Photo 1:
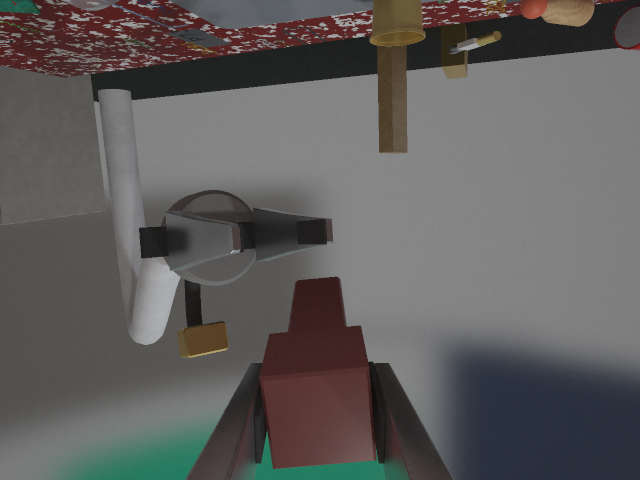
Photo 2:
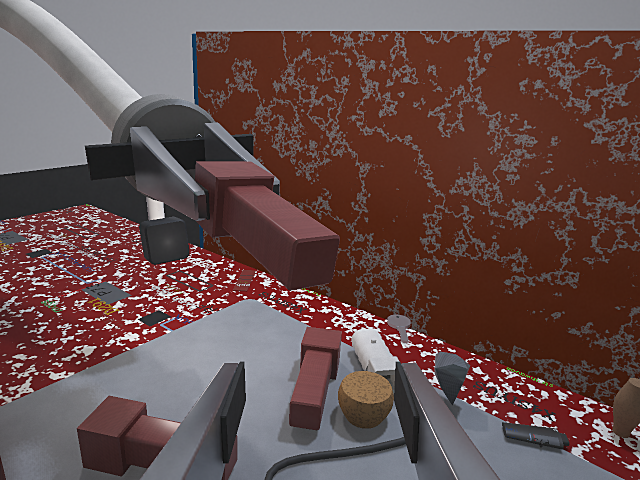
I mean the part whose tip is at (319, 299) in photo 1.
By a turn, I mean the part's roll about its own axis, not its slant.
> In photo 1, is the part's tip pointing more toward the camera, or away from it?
away

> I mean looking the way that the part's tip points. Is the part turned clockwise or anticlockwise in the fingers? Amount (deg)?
6° anticlockwise

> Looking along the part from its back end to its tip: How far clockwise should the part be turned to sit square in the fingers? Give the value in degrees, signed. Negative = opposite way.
+6
